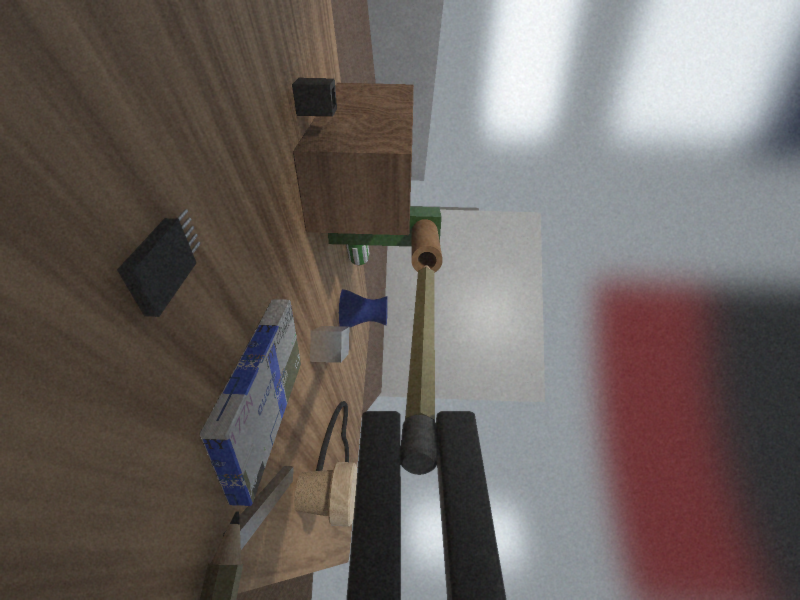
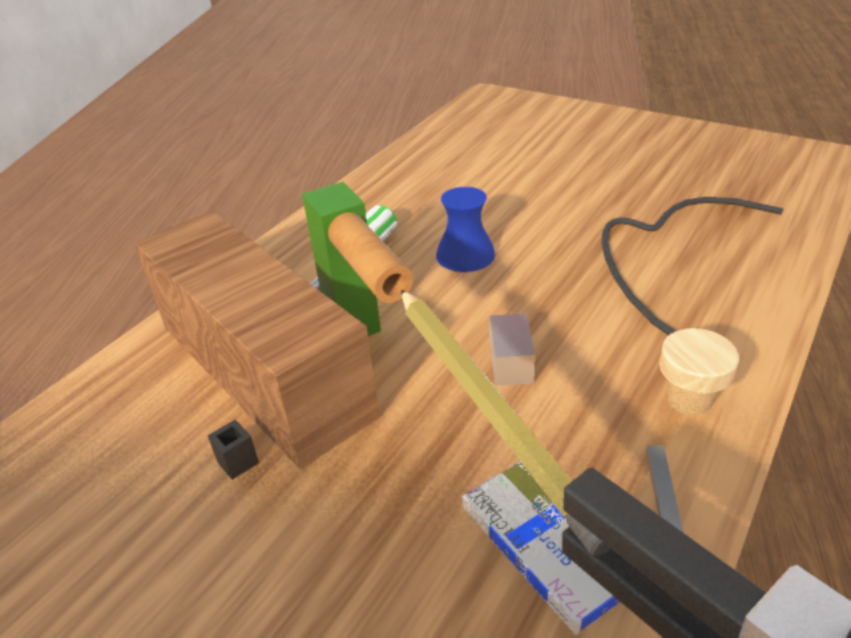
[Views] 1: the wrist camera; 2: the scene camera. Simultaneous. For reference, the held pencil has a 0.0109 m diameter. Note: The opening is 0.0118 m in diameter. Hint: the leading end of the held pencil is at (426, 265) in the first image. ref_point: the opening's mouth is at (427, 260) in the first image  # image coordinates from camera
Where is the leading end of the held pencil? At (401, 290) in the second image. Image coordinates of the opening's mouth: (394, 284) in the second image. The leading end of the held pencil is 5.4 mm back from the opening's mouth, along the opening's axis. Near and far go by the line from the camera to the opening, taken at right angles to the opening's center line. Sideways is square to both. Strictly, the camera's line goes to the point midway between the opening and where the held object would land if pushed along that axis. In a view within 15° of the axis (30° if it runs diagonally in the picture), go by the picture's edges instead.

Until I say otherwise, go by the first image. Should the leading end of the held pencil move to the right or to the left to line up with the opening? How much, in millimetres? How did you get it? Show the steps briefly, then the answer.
Leading end at (426, 265), opening at (427, 260)
Gap along the axis ≈ 5.4 mm
Pushed straight in, it lands at (426, 262)
Its miss has a component of 1.0 px to the left
Scale that way ≈ 1.6 px/mm
Offset = 1.0 / 1.6 = 0.6 mm
So: 0.6 mm right

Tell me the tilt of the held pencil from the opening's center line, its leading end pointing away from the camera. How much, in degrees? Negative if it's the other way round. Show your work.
Leading end at (426, 265)
50 mm back along its center line: (424, 303)
If it were straight, that would be at (429, 304)
The difference has a component of 1.6 px nearer to the camera
At about 1.74 px/mm, that's 1.6 / 1.74 = 0.9 mm
Its tail end leans asin(0.9 / 50) = 1° that way, so its leading end points further from the camera
So: 1

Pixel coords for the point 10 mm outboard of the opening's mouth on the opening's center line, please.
(427, 266)

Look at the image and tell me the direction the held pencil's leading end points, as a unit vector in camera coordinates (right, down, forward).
[0.07, -0.46, 0.89]

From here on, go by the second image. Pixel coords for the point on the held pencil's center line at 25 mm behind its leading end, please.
(427, 322)

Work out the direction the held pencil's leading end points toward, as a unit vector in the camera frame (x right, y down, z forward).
[-0.46, -0.57, 0.68]

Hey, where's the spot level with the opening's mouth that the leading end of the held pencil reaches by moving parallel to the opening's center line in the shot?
(396, 284)
